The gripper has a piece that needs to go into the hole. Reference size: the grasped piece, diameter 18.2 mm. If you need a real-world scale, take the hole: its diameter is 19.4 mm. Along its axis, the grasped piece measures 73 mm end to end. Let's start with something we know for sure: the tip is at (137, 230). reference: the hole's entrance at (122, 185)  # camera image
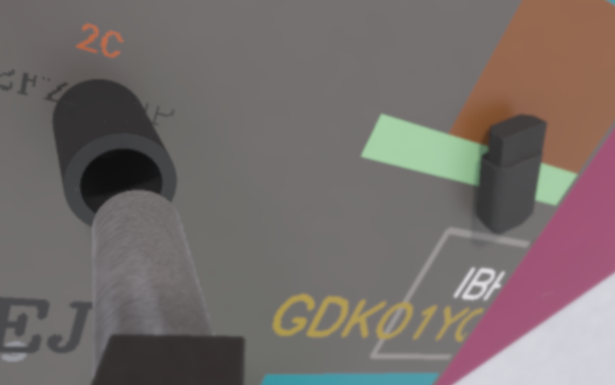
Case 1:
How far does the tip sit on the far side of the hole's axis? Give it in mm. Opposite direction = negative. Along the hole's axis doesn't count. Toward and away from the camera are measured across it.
-0.8
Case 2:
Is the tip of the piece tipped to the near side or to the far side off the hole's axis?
Far side
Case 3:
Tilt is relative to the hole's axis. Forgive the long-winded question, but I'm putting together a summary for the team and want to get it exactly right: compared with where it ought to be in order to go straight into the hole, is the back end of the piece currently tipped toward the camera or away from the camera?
Toward
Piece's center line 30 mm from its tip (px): (151, 318)
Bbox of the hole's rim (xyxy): [79, 148, 162, 220]
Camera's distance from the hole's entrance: 13.4 cm
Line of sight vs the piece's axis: 29.0°
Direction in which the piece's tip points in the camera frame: [-0.26, -0.50, 0.82]
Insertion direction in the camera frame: [-0.36, -0.55, 0.75]
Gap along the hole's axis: 21.2 mm
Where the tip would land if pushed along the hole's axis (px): (121, 182)
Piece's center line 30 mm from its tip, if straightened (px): (171, 326)
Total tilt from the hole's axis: 7.6°
